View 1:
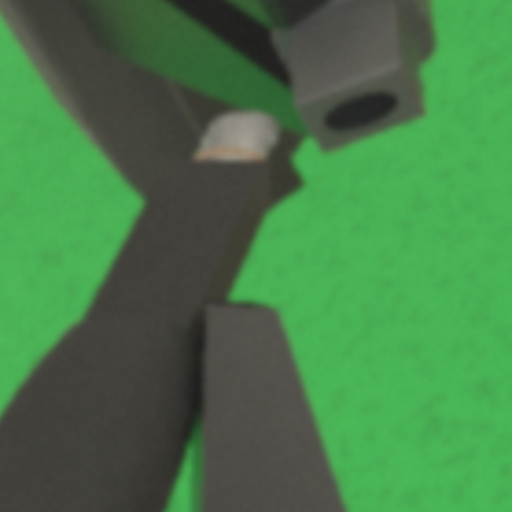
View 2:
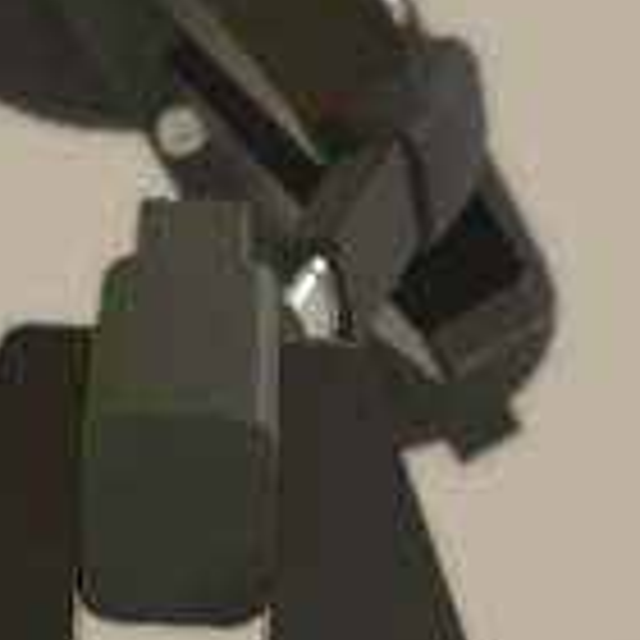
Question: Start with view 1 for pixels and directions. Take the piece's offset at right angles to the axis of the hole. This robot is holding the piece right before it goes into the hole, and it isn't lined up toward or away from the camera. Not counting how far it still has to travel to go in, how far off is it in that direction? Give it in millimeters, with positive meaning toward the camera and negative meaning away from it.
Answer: +3 mm

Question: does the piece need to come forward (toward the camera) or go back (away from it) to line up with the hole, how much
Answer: back, 3 mm

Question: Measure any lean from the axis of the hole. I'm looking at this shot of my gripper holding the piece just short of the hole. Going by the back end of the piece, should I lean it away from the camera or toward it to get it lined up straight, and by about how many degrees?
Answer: Away from the camera, 9°

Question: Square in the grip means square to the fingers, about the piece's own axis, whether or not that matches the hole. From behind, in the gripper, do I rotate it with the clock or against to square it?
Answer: with

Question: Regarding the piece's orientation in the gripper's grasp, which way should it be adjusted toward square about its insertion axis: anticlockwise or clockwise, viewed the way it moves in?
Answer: Clockwise

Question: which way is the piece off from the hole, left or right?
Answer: left

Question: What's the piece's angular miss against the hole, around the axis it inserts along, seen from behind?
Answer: 16 degrees clockwise

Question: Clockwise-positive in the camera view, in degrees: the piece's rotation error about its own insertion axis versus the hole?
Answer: 16°

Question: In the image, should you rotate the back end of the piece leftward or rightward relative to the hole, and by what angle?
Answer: Rightward, 14°
